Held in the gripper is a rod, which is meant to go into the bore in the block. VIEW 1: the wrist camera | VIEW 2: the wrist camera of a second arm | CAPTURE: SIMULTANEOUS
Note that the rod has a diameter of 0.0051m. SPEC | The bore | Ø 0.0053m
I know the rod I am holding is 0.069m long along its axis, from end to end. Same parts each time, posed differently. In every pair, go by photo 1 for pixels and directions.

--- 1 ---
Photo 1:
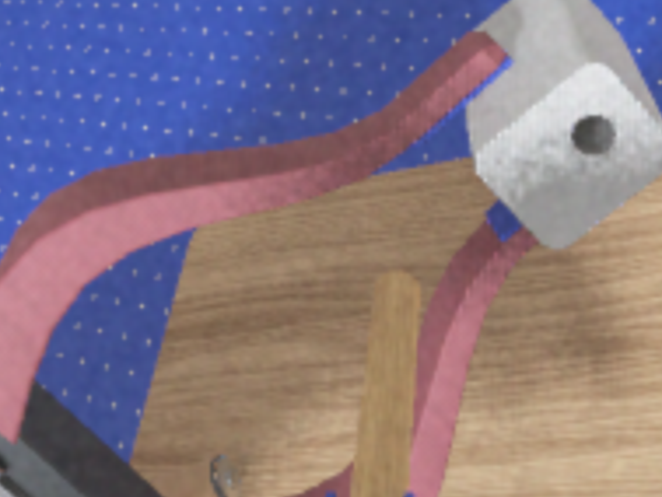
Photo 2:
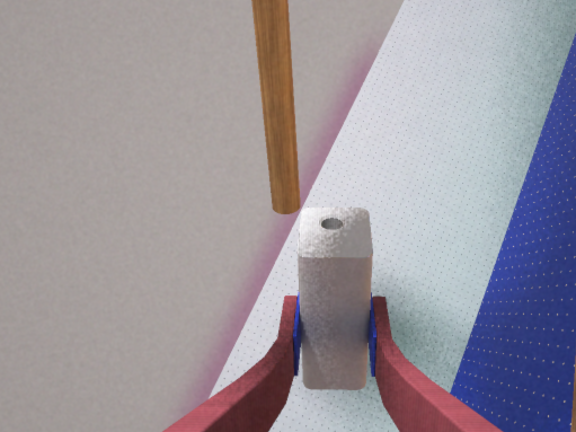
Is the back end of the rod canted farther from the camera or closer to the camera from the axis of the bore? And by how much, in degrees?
1 degree farther
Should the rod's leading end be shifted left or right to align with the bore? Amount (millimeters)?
25.4 mm right
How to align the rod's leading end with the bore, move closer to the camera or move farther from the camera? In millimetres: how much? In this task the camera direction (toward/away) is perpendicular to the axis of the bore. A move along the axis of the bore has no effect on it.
5.5 mm closer

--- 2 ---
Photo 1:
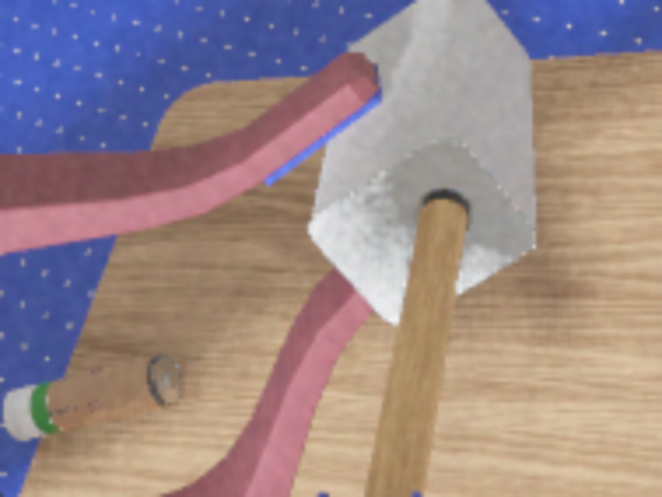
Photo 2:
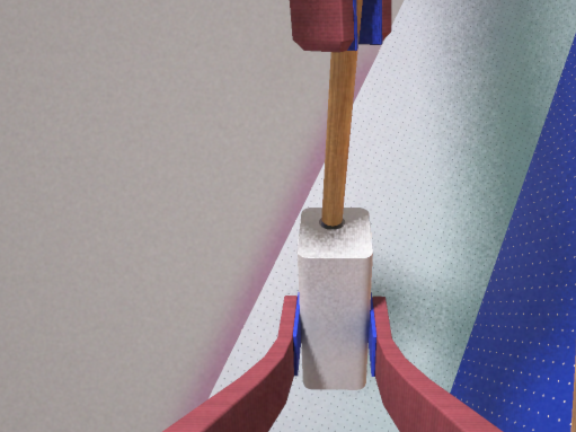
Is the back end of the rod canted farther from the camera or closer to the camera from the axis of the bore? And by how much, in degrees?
8 degrees farther
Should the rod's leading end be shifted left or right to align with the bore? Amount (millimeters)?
0.0 mm
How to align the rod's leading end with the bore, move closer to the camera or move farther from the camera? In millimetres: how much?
0.0 mm

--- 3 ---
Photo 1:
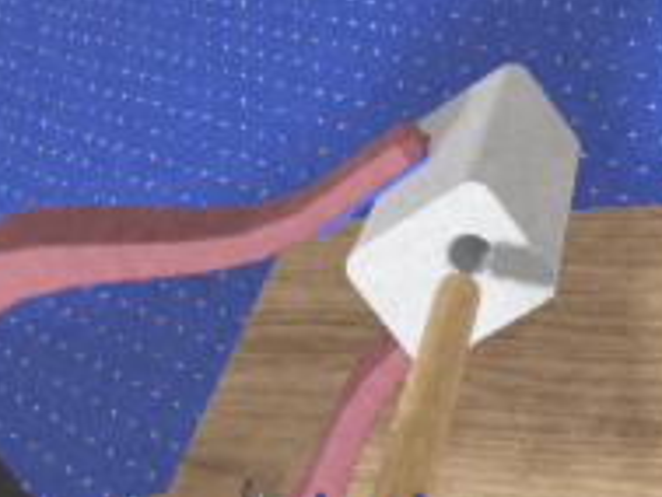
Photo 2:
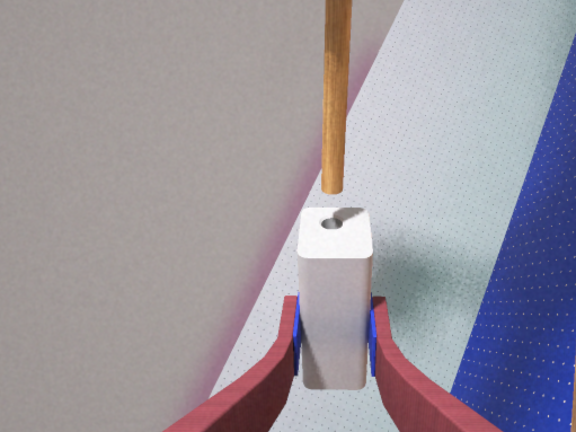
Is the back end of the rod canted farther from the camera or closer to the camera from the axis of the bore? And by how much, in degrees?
2 degrees farther
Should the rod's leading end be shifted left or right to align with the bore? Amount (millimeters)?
0.0 mm
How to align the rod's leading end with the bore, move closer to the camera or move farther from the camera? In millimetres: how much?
0.0 mm

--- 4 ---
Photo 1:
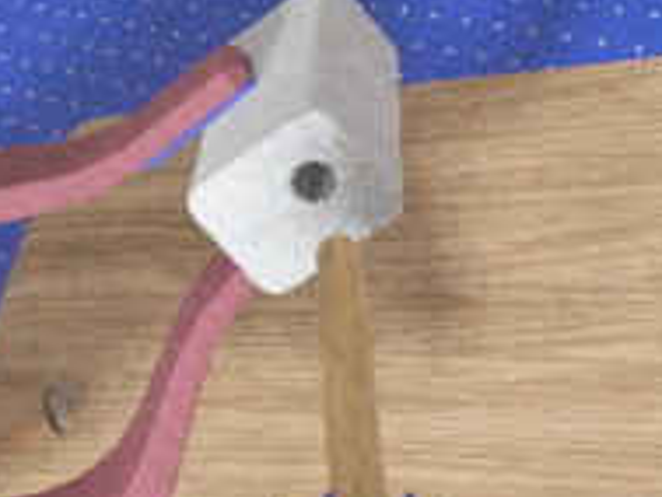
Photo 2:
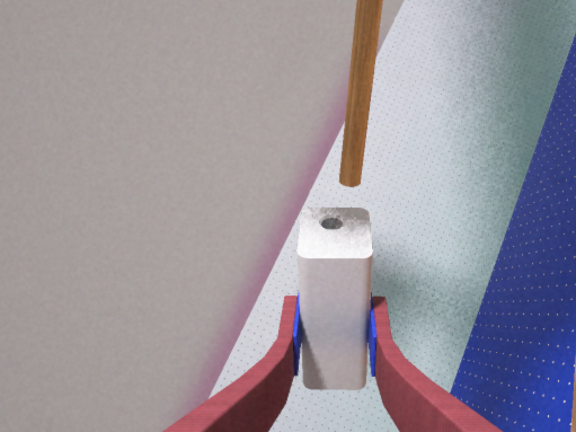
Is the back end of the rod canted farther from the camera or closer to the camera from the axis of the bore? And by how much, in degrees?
3 degrees farther
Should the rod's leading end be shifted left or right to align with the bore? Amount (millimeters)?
3.2 mm left
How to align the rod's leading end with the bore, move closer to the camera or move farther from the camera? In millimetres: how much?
2.7 mm closer

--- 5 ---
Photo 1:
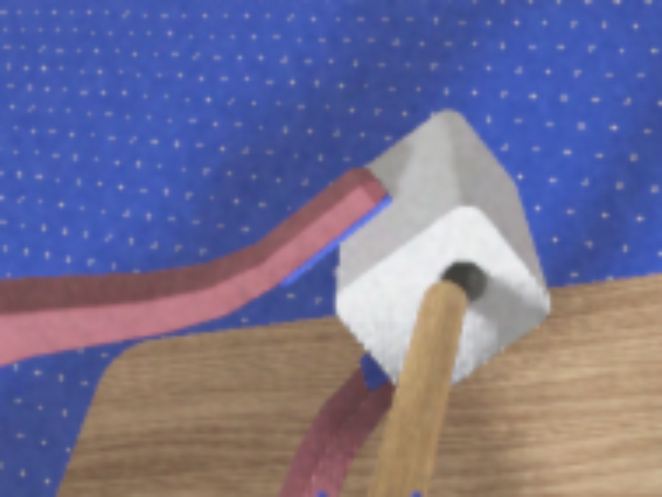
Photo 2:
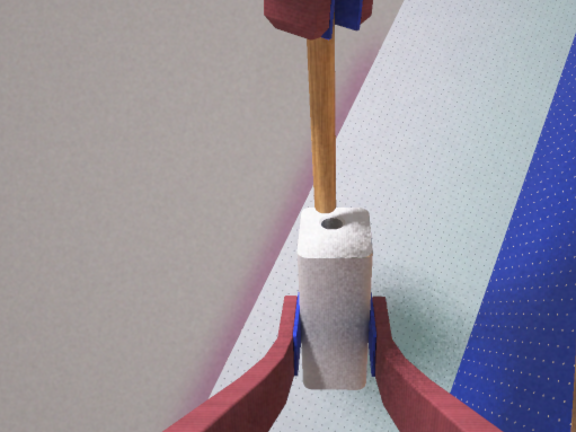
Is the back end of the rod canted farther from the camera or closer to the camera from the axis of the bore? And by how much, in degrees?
5 degrees farther
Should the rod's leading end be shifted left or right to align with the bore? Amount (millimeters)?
2.4 mm right
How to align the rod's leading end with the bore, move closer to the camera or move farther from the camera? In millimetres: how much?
0.4 mm farther
